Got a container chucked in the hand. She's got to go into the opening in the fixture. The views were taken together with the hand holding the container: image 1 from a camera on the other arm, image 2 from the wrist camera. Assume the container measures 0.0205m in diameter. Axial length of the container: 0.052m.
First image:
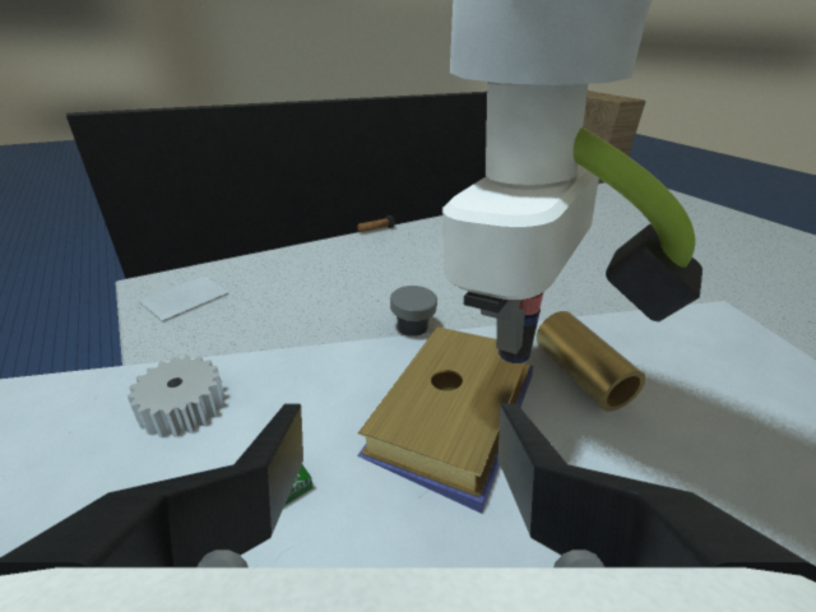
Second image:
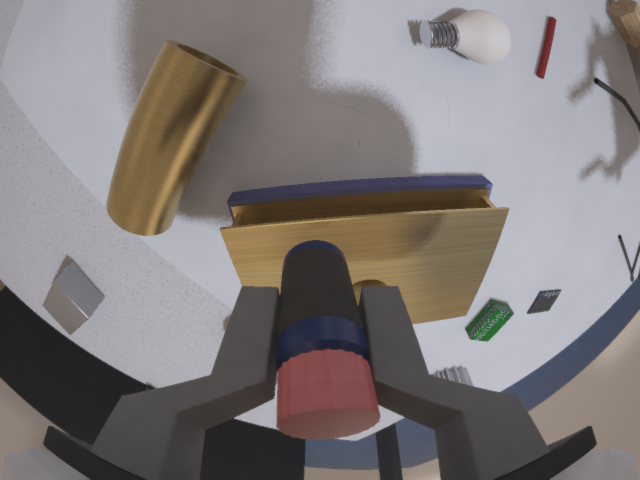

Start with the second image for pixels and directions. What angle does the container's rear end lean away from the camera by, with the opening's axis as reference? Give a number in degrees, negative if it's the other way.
-6

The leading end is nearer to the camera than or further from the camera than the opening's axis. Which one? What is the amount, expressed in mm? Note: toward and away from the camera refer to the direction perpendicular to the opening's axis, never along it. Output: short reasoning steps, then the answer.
The second image: leading end at (314, 263), opening at (367, 294)
The first image: leading end at (513, 354), opening at (446, 380)
Let g be the gap along the axis, d the offset away from the second image's camera, and s the offset to the right in the second image
s ≈ -19.1 mm
In the second image it looks -12.6 mm out along the axis: 0.77 g + 0.63 d + 0.06 s = -12.6
In the first image it looks 43.5 mm across the axis (right is positive): -0.94 d - 0.35 s = 43.5
Solving: g = 17.2 mm, d = -39.2 mm
Answer: 39.2 mm nearer

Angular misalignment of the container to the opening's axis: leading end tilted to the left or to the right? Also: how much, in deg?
5° left

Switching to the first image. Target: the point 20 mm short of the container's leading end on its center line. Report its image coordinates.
(518, 331)

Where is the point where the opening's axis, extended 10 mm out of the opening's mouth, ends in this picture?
(446, 368)

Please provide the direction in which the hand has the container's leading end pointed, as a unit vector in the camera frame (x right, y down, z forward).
[0.01, 0.80, 0.60]

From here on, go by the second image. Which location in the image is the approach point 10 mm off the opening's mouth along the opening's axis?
(369, 311)

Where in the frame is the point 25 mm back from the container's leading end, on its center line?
(319, 321)

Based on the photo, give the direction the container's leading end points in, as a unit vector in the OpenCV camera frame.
[-0.07, -0.51, 0.86]

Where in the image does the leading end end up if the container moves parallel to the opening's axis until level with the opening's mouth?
(315, 232)

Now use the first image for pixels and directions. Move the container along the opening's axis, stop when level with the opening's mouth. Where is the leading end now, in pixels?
(511, 375)

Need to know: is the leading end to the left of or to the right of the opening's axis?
Right

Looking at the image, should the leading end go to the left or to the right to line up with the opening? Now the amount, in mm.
42.9 mm left

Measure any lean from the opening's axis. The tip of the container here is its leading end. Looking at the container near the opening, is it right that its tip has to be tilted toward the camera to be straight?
Yes
